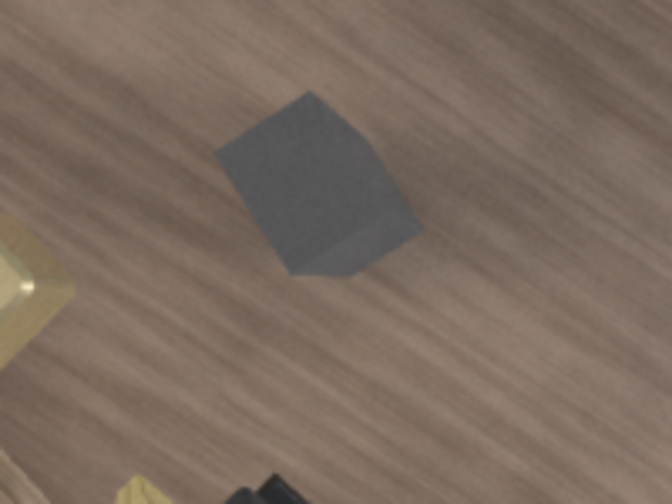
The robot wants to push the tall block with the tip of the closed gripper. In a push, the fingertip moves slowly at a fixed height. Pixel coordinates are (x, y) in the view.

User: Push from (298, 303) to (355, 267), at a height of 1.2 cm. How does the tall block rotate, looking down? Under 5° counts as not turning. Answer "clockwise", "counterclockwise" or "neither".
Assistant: counterclockwise
